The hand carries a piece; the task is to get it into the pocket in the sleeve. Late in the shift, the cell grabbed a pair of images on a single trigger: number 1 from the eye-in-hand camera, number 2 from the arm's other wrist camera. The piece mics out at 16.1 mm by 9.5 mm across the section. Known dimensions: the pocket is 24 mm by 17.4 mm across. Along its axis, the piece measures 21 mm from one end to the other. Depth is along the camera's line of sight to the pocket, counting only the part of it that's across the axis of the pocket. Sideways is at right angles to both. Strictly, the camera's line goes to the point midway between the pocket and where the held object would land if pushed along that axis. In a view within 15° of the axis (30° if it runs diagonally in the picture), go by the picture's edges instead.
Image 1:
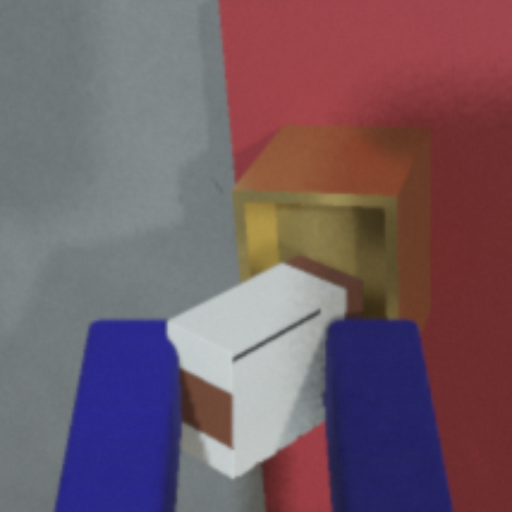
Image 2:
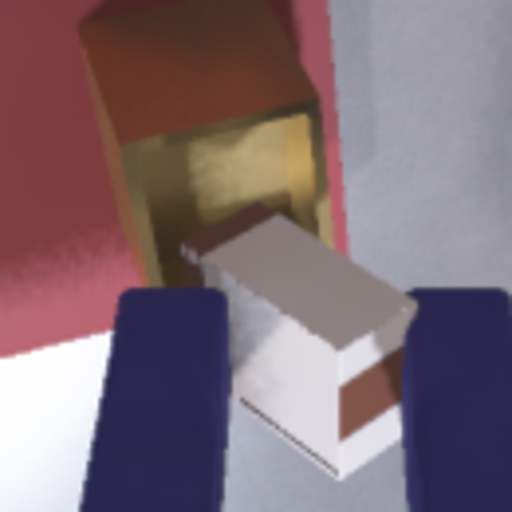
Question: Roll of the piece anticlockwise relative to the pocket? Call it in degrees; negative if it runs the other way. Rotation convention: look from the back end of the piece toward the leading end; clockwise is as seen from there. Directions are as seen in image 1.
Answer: -5
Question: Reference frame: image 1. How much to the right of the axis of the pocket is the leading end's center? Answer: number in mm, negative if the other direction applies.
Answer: 3.1
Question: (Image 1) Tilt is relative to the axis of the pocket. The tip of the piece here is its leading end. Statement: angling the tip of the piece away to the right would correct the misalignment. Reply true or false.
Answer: false
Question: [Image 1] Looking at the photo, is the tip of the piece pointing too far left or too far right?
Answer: It's pointing too far right.
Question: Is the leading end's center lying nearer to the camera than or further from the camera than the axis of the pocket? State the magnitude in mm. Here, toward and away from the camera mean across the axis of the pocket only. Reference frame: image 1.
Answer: nearer, 1.5 mm
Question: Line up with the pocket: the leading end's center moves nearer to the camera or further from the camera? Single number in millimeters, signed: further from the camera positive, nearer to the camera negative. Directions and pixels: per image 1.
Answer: 1.5
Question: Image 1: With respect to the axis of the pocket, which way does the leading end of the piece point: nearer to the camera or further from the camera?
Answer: nearer
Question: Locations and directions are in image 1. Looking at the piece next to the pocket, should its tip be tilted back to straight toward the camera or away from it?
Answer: Its tip should be tilted back away from the camera.
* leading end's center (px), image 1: (329, 327)
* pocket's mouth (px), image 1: (318, 294)
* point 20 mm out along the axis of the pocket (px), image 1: (274, 374)
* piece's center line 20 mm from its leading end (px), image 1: (210, 396)
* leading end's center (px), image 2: (224, 286)
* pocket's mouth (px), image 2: (237, 229)
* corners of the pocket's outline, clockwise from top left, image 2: (136, 154), (307, 113), (325, 295), (173, 335)
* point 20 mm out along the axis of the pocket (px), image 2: (290, 354)
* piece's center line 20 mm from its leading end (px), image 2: (366, 386)
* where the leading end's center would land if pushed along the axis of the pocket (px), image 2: (204, 237)
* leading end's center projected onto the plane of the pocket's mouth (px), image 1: (345, 296)
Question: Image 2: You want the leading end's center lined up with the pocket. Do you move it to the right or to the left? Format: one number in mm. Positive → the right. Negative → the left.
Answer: 3.4
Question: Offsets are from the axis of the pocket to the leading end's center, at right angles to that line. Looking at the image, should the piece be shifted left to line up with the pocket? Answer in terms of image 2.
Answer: No
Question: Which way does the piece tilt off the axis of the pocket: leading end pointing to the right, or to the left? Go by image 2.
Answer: left
